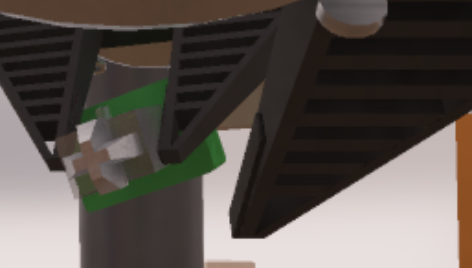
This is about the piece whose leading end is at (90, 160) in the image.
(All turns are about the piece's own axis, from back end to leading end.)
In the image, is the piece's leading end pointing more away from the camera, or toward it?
toward
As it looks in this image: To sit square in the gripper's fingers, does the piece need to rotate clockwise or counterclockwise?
clockwise
